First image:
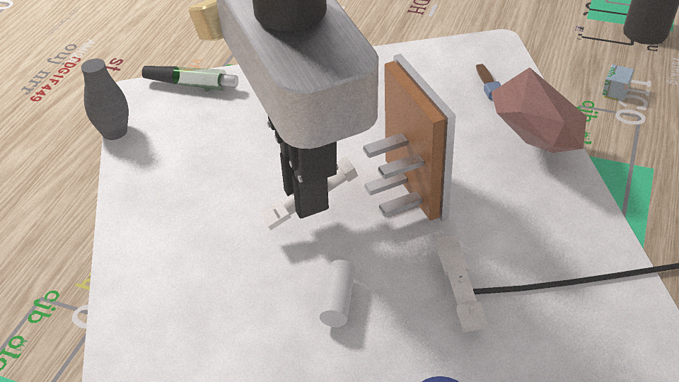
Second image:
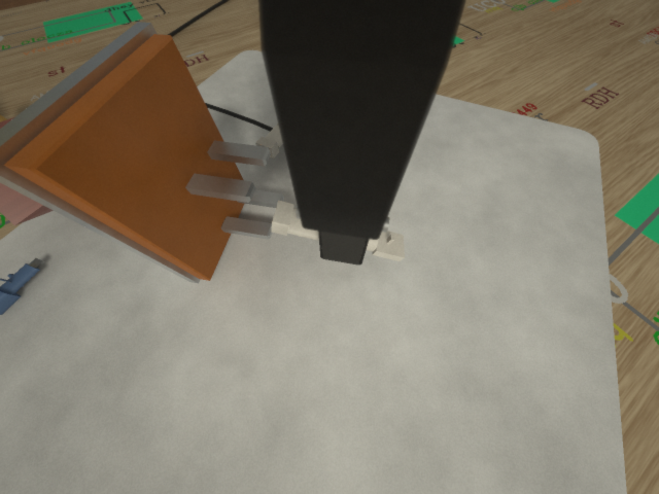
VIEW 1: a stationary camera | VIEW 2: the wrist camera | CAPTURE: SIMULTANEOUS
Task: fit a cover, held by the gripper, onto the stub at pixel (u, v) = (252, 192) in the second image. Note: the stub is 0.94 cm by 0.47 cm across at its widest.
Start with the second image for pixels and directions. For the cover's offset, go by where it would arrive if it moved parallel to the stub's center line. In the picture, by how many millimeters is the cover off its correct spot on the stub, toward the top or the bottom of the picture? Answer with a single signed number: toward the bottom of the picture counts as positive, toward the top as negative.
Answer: +10 mm

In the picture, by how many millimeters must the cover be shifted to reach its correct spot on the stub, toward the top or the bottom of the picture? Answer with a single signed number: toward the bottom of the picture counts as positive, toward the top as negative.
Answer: -10 mm

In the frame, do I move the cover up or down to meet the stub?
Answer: up

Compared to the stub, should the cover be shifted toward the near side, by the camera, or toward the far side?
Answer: Toward the near side, 8 mm.

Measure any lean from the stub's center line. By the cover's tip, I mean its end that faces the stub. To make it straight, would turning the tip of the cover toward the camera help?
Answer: No

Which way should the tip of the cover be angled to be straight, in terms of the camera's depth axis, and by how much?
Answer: Away from the camera, 15.1°

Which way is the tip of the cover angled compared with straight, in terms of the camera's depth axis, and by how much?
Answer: Toward the camera, 15.1°

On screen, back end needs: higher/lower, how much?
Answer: Higher, 6.2°

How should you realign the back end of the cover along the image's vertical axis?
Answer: Tilt it up
